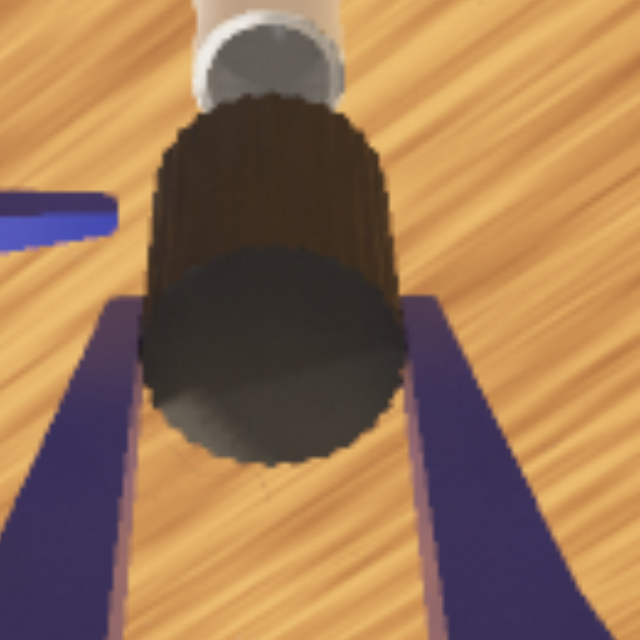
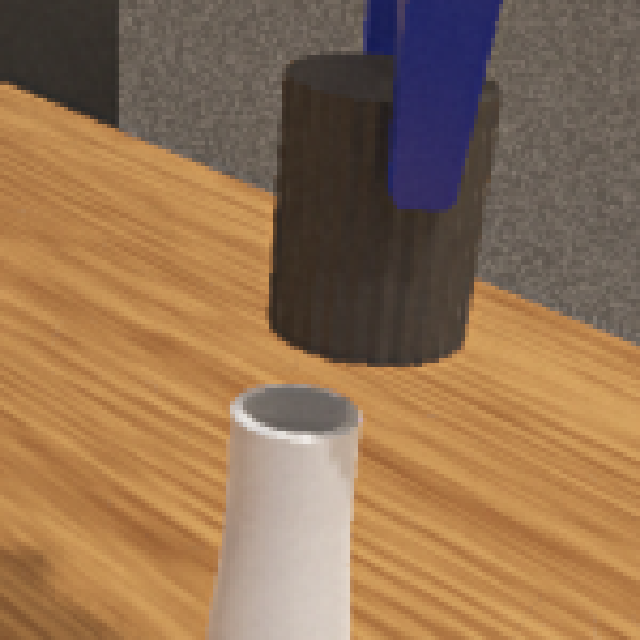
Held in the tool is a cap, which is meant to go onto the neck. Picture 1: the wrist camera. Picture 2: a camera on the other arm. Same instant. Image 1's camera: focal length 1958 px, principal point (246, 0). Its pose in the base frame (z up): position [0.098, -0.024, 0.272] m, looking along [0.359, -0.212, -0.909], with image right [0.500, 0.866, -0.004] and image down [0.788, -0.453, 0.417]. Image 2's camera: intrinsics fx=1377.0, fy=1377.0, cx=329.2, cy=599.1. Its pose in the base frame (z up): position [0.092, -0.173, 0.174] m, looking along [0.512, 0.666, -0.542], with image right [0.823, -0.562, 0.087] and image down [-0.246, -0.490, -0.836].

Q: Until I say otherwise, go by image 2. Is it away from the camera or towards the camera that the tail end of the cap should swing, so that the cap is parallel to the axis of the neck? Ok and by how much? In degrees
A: 0 deg
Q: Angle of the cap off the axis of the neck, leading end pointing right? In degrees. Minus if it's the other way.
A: 0
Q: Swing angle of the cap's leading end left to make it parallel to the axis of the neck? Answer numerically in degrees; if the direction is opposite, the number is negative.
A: 0
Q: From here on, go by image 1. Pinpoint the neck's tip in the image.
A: (269, 80)
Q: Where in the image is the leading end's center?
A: (270, 195)
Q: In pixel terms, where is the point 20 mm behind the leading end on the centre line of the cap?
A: (272, 323)
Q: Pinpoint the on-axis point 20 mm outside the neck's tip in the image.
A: (270, 190)
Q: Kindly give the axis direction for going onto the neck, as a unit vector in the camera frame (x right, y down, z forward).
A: [0.00, -0.42, 0.91]
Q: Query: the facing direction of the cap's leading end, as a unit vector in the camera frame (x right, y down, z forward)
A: [0.00, -0.42, 0.91]
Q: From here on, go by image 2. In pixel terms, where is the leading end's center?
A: (366, 327)
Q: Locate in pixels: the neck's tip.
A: (296, 409)
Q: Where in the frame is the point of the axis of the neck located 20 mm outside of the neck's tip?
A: (311, 225)
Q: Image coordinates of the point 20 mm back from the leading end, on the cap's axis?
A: (387, 130)
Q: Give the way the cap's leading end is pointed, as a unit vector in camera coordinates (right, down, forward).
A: [-0.09, 0.84, 0.54]
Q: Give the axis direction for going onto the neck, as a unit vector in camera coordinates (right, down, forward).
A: [-0.09, 0.84, 0.54]
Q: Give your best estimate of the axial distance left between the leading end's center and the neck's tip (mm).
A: 9.7 mm
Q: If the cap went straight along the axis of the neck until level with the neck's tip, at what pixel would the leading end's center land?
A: (357, 412)
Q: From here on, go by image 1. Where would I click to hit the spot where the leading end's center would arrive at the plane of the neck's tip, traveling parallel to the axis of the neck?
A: (269, 143)
